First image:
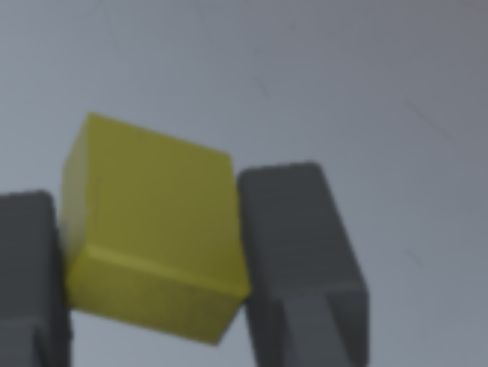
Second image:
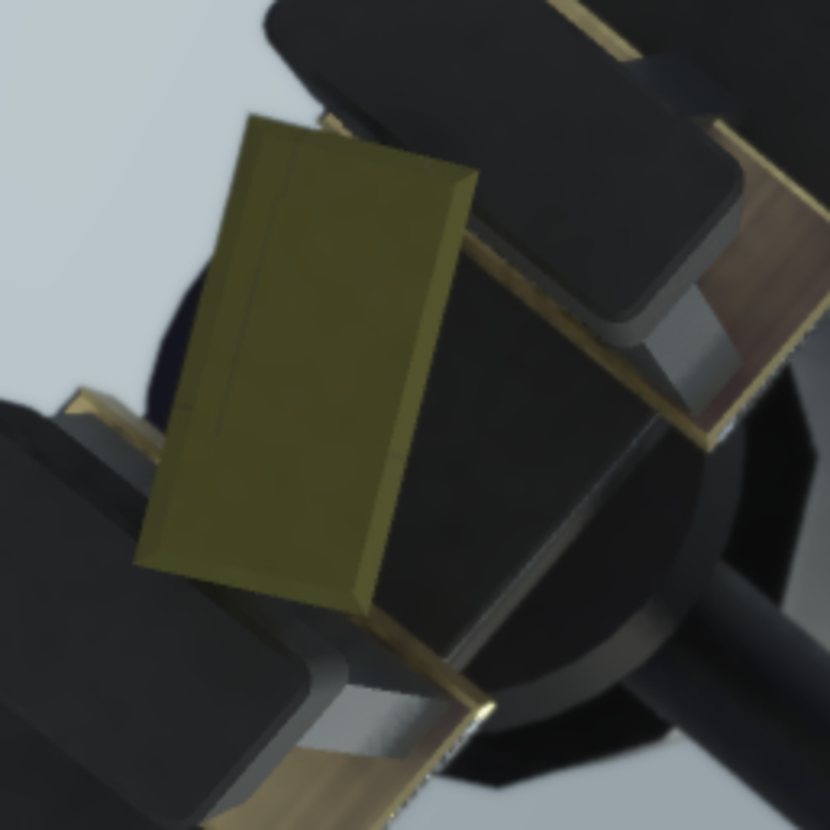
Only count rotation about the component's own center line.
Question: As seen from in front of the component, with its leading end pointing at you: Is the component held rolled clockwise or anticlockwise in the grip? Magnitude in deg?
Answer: 26° anticlockwise
